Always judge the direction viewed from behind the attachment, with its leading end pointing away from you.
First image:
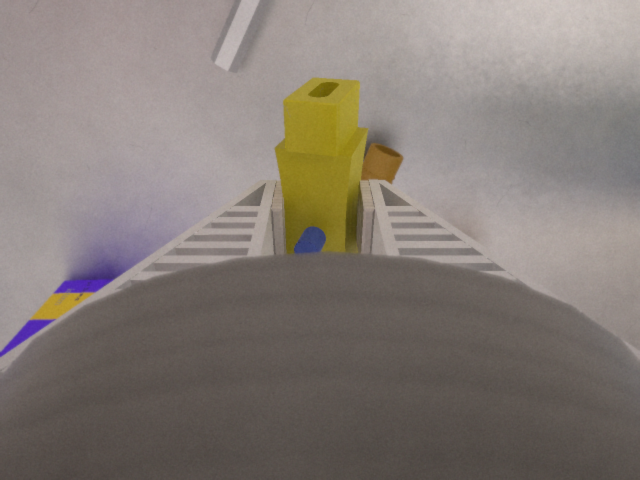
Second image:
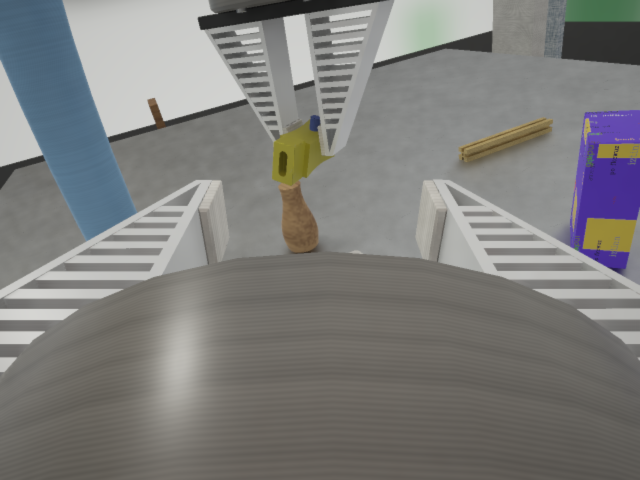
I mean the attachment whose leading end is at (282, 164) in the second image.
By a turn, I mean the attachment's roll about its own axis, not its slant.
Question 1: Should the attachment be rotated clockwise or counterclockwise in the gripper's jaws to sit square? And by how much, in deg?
Clockwise, 16°
